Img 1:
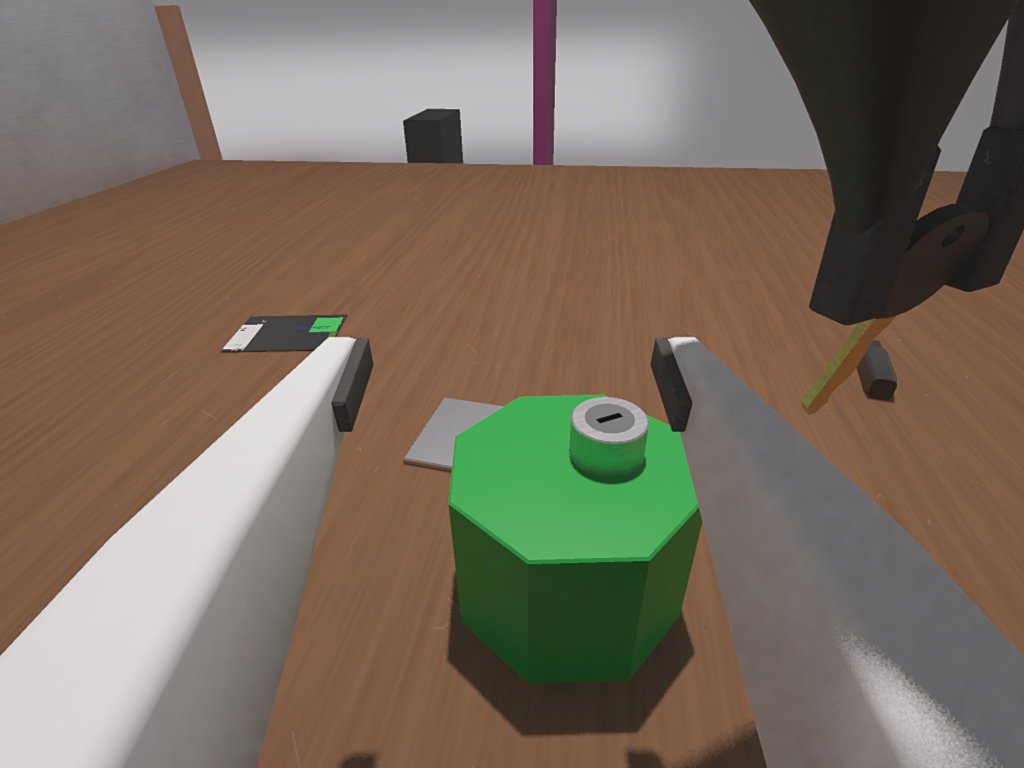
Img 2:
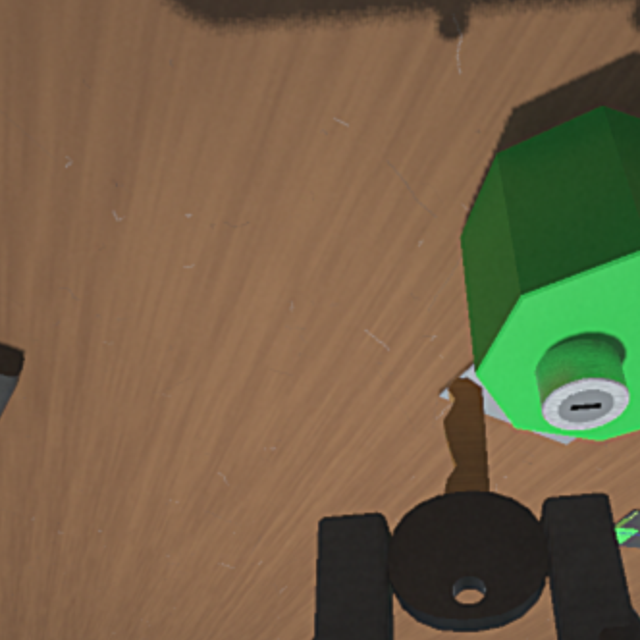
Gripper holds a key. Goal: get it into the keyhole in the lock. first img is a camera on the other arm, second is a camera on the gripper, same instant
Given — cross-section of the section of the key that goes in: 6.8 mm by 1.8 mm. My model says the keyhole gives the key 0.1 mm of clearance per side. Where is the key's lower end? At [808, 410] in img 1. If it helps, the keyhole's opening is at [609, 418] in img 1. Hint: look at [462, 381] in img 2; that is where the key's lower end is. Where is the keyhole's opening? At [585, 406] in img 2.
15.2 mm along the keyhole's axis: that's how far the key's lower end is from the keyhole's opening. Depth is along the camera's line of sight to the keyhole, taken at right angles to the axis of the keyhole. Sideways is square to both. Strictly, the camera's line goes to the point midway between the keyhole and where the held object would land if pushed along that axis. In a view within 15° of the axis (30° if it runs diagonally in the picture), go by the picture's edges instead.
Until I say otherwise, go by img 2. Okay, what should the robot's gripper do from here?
Tilt the key's tail end 15° to the far side, pivoting on its tip. Shift the key 22.7 mm right and 36.3 mm to the far side. Then push it straight in.
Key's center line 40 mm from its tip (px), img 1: [932, 248]
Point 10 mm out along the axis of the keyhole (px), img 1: [612, 385]
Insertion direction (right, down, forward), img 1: [0.02, 0.84, 0.55]
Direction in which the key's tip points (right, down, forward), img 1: [-0.12, 0.69, 0.71]
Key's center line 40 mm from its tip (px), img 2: [468, 575]
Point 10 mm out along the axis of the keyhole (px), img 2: [593, 444]
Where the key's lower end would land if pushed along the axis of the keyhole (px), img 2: [455, 315]
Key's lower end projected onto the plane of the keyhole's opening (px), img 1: [790, 464]
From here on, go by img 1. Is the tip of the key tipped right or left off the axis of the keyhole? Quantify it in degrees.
Left, 12°
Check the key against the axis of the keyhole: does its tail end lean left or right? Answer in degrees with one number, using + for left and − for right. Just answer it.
-12
